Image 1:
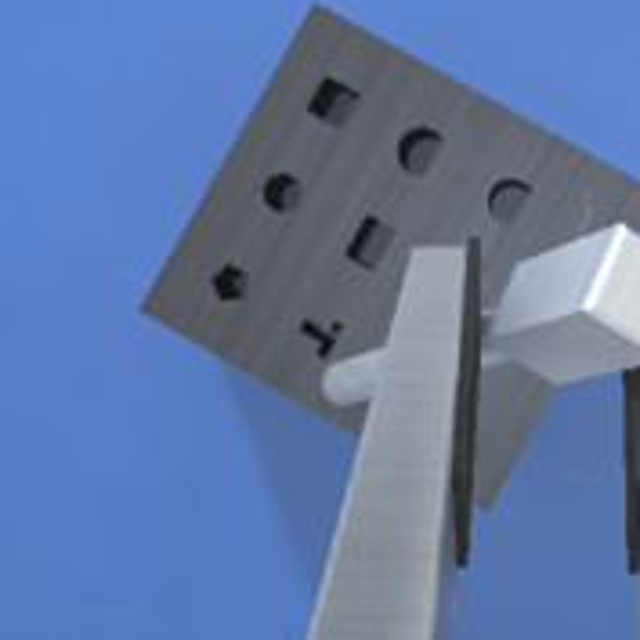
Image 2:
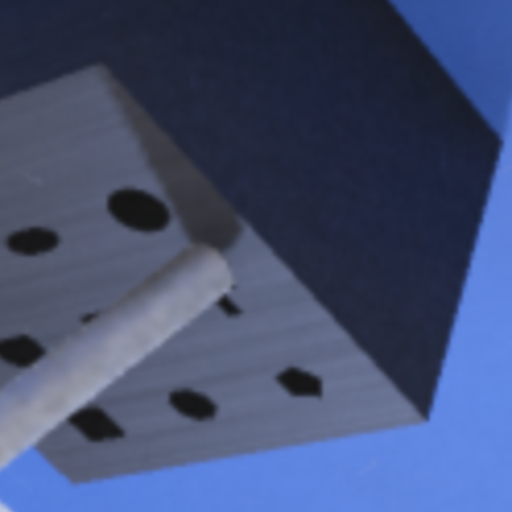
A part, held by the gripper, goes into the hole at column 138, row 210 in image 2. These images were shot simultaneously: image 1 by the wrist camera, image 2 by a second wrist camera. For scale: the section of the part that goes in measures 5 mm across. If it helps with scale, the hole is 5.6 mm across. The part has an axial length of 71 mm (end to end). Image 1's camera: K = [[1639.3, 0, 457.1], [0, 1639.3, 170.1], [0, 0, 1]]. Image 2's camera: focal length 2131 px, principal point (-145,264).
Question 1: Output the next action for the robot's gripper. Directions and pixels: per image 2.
Tilt the part's back end 28° right and 4° toward the camera, pivoting on its tip. Shift the part 7.4 mm left and 1.6 mm toward the camera. Then push it straight in.
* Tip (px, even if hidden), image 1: (341,383)
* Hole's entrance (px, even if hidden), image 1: (407,384)
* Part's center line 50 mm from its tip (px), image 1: (529,326)
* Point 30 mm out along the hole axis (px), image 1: (381,400)
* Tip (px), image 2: (213,263)
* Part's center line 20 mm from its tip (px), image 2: (40,398)
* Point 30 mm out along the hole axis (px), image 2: (24,502)
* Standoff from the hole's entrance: 1.4 mm
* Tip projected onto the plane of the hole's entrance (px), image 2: (218,251)
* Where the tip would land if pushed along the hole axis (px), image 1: (343,383)
